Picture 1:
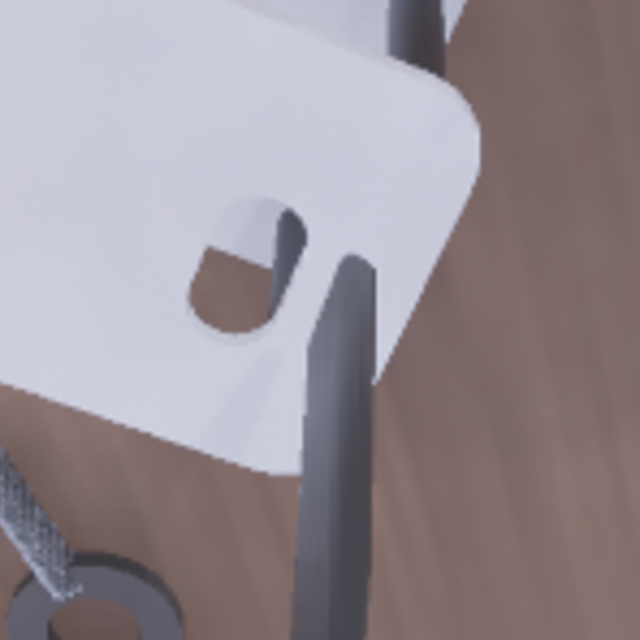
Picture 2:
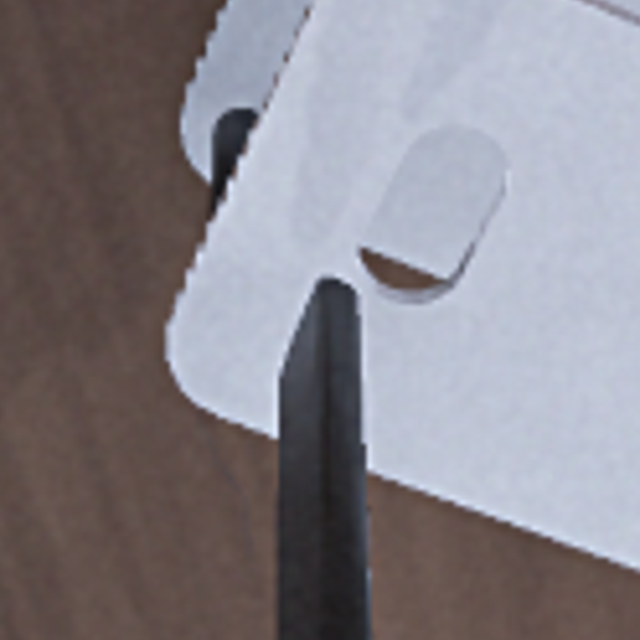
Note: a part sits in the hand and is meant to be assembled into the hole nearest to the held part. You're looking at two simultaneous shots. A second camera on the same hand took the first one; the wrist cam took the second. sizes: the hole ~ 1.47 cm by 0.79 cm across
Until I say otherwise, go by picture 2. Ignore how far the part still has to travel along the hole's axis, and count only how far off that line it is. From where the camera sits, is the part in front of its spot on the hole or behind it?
behind

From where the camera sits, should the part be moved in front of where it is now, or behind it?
in front

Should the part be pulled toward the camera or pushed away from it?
pulled

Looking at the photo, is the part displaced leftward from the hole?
Yes

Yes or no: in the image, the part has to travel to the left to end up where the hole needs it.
No

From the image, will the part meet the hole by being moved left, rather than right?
No
